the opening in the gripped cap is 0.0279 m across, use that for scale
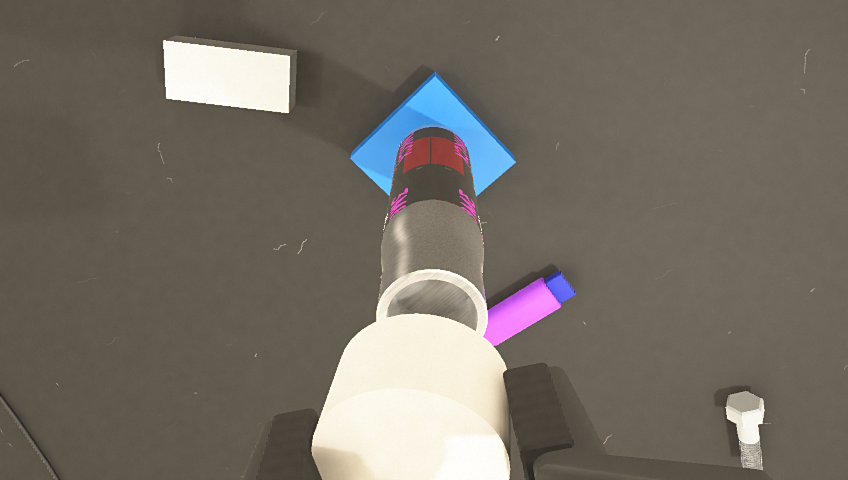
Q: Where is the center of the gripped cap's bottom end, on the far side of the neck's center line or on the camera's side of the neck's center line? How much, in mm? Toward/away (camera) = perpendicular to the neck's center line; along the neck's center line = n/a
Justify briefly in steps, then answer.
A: Leading end at (423, 383), neck at (432, 319)
Gap along the axis ≈ 32.0 mm
Pushed straight on, it lands at (425, 298)
Its miss has a component of 21.6 px towards the camera
Scale that way ≈ 3.62 px/mm
Offset = 21.6 / 3.62 = 6.0 mm
So: 6.0 mm to the camera's side

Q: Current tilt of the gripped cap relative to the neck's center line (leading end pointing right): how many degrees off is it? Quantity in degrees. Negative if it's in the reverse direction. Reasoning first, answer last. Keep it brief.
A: Leading end at (423, 383)
10 mm back along its center line: (416, 421)
If it were straight, that would be at (422, 418)
The difference has a component of 5.7 px left
At about 5.66 px/mm, that's 5.7 / 5.66 = 1.0 mm
Its tail end leans asin(1.0 / 10) = 6° that way, so its leading end points right
So: +6

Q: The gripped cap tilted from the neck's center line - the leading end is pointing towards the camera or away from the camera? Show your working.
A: If it were straight, the gripped cap would be seen about 38° from end-on
It's seen about 42° from end-on
Its tail end leans 42 - 38 = 4° away from the camera, so its leading end points towards the camera
So: Towards

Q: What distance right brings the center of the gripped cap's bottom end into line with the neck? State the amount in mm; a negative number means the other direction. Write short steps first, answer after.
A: Leading end at (423, 383), neck at (432, 319)
Gap along the axis ≈ 32.0 mm
Pushed straight on, it lands at (425, 298)
Its miss has a component of 6.8 px left
Scale that way ≈ 4.21 px/mm
Offset = 6.8 / 4.21 = 1.6 mm
So: +1.6

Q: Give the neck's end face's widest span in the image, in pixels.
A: 107

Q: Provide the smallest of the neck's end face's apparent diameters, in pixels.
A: 91

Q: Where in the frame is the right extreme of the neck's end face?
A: (485, 320)

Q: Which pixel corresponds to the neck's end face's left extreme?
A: (378, 318)

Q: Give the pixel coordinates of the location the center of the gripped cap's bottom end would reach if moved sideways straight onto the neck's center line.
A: (431, 408)

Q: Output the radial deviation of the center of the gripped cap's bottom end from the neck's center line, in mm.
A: 6.2
